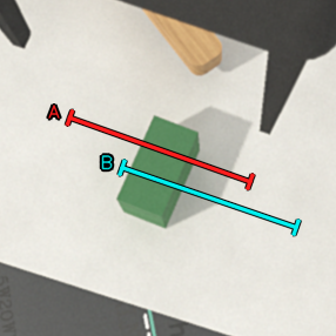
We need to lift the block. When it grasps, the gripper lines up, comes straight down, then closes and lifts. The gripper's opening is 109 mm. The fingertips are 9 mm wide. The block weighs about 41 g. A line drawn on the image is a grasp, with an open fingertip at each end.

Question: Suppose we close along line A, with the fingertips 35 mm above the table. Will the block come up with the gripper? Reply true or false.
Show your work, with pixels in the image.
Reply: Open fingertips: (69, 117) and (250, 181)
Way in: clear.
Between the pads: nothing. They close 5 mm short of it.
Answer: false
